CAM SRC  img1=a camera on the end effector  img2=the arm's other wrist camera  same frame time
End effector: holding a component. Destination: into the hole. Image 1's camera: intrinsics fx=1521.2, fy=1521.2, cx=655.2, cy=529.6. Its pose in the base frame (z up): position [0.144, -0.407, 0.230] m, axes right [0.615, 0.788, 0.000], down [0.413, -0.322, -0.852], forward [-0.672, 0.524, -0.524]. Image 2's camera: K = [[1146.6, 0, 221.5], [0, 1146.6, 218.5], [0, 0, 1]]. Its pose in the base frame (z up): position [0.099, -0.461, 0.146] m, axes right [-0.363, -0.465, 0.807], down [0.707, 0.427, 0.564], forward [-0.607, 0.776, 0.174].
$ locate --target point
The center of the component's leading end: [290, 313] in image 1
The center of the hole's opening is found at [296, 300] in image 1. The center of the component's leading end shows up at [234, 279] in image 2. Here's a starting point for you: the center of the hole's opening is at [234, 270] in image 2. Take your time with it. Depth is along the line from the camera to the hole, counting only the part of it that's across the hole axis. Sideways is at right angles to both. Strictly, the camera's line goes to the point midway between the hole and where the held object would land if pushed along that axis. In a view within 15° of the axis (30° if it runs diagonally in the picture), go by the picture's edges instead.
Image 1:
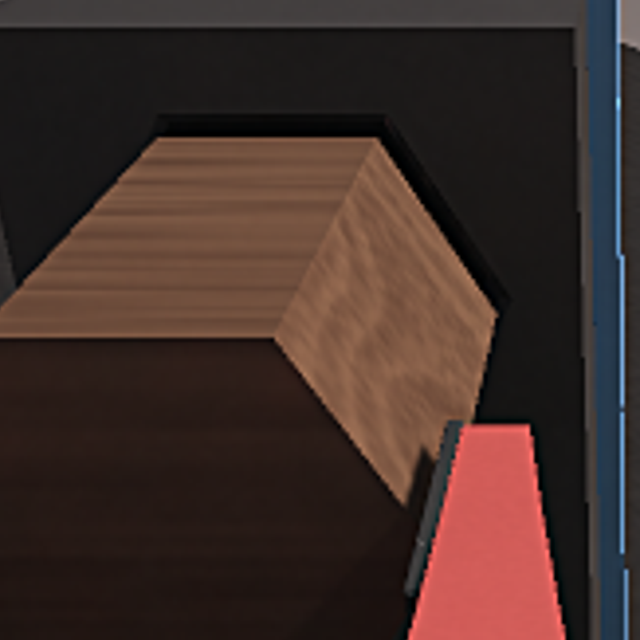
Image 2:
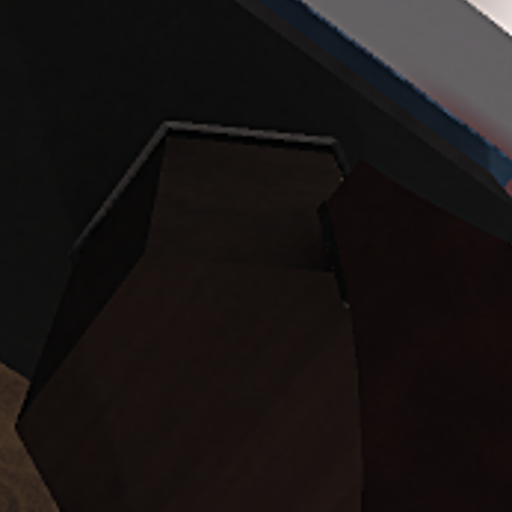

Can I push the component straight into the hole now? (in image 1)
Yes. It's lined up and straight, so guide it straight in.
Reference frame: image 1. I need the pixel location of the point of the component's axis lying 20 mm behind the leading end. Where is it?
[239, 414]
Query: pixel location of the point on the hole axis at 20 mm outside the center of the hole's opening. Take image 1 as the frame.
[247, 396]
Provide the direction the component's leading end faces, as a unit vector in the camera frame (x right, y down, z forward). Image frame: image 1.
[0.00, -0.52, 0.85]
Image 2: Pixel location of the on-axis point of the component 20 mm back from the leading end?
[236, 347]
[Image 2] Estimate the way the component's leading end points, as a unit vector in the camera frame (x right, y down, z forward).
[0.00, -0.29, 0.96]
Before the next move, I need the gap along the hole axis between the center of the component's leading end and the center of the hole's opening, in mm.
3
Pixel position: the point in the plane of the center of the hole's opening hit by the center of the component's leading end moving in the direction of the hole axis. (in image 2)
[234, 271]
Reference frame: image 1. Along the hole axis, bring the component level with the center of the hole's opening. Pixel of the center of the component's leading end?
[297, 300]
